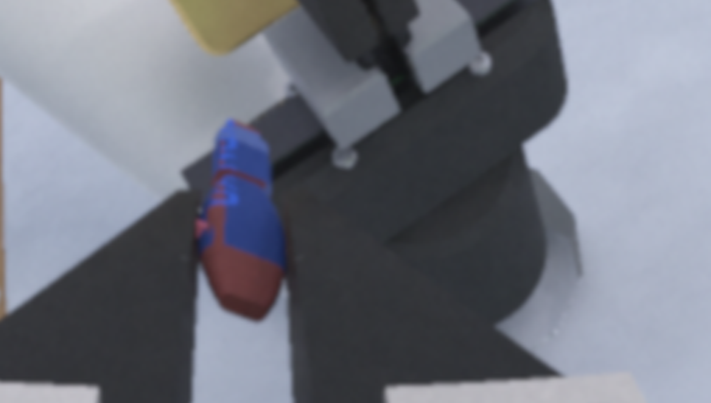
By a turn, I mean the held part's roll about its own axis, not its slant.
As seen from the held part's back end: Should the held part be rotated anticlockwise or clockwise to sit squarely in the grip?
anticlockwise
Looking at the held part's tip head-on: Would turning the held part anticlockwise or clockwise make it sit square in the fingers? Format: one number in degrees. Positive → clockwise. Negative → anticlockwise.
24
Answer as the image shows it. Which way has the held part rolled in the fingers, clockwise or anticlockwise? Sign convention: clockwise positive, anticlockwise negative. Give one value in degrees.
24
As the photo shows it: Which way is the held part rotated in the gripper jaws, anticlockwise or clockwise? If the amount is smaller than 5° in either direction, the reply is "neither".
clockwise
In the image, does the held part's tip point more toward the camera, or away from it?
away
